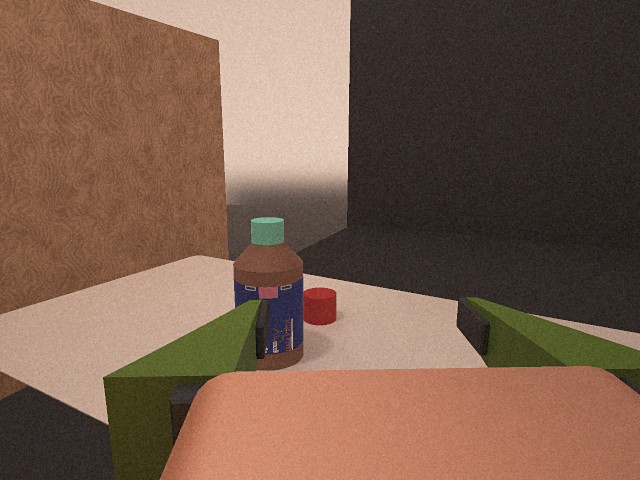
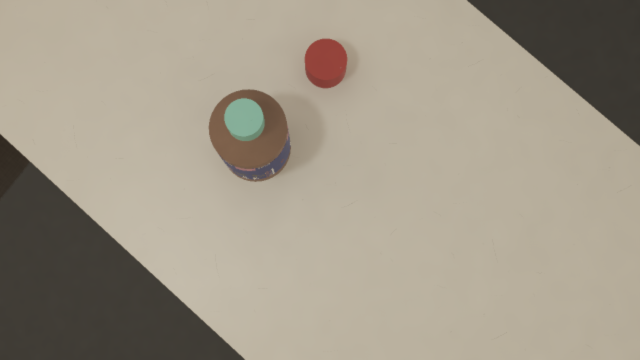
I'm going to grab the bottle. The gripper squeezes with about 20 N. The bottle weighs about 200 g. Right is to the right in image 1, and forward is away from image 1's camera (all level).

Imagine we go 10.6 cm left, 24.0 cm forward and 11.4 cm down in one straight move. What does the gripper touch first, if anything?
The bottle
